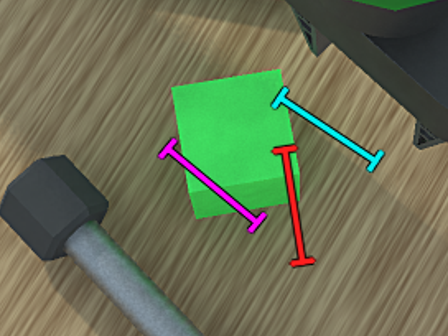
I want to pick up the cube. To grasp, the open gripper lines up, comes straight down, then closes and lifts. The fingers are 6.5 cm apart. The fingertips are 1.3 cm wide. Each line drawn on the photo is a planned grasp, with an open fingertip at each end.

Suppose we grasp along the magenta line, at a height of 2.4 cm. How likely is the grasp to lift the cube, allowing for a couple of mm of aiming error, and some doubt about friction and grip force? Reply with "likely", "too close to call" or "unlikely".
unlikely
